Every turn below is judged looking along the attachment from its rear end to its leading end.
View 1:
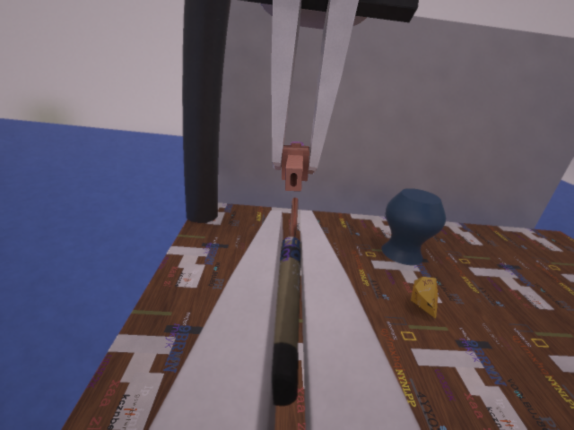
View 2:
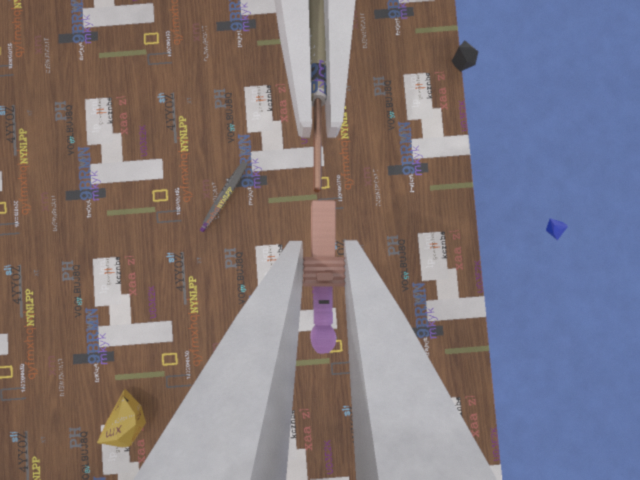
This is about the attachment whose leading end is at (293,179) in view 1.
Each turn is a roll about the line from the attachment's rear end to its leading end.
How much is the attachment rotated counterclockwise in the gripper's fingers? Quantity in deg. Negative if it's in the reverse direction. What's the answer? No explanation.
-5

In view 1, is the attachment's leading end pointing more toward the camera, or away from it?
Toward
